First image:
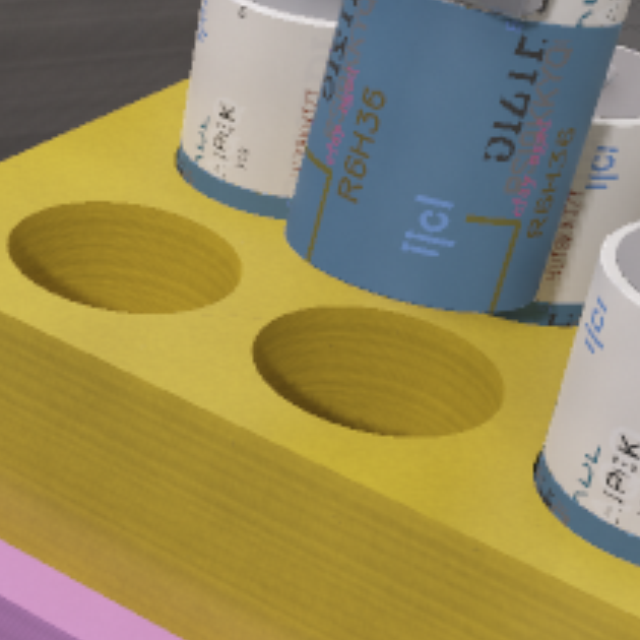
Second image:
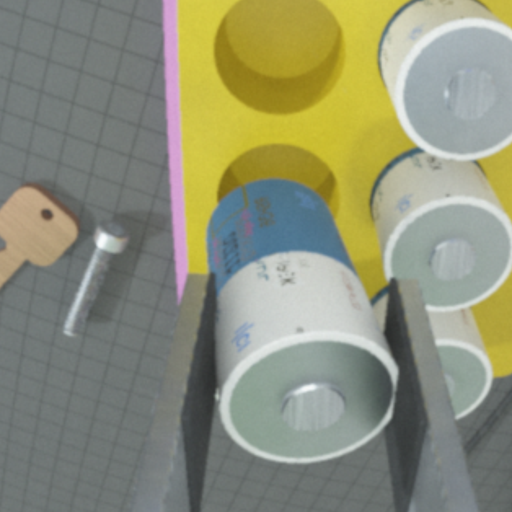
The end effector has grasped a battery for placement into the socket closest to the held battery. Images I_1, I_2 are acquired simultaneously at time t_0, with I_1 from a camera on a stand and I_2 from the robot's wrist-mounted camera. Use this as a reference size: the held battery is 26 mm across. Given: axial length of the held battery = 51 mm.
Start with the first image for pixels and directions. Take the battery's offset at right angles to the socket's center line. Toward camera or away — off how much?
1.7 mm toward the camera.

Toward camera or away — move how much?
1.7 mm away from the camera.

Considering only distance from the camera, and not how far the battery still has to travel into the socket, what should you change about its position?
Move it farther from the camera

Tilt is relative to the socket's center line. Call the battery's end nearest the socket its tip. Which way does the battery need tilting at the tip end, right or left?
Right

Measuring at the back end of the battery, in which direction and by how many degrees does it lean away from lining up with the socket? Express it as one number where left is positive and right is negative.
-3°

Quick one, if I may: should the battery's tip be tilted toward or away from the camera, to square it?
Away

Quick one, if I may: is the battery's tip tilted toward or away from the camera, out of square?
Toward

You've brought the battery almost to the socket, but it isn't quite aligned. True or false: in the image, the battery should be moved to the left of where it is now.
True

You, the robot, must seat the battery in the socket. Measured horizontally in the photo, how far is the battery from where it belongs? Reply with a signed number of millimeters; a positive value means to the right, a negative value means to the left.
+0.7 mm

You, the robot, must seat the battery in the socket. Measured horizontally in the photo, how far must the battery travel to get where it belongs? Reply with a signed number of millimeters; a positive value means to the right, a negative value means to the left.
-0.7 mm
